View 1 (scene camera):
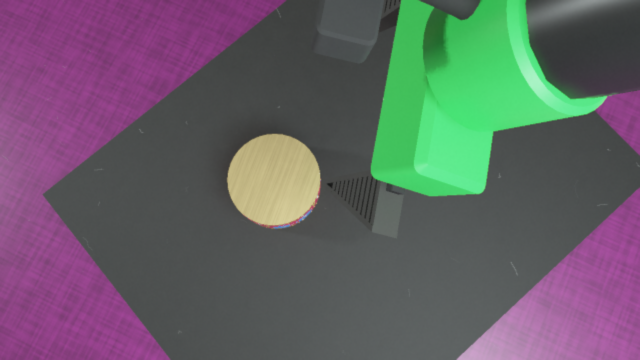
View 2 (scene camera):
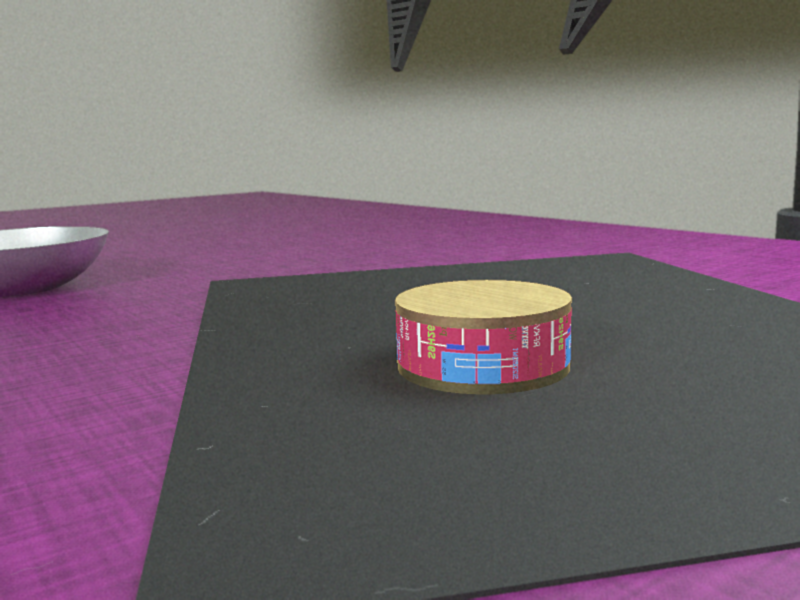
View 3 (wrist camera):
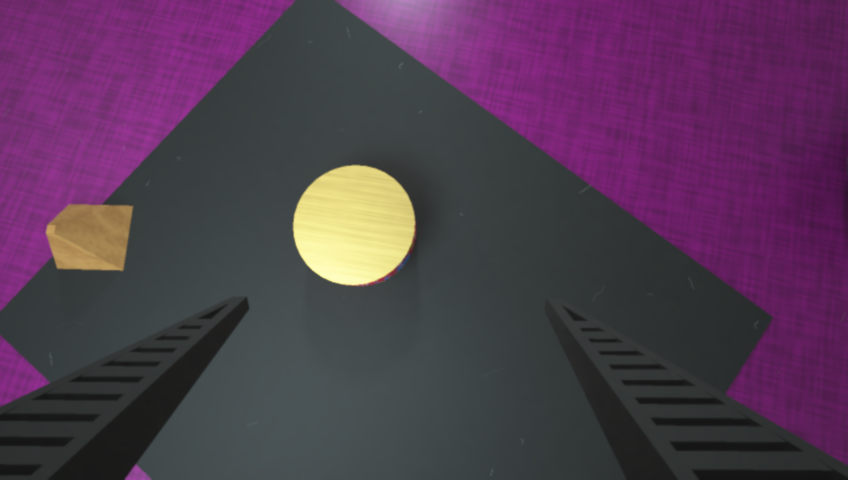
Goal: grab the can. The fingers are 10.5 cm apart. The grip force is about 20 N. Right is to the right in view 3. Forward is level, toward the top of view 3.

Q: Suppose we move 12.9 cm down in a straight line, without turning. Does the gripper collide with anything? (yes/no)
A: no
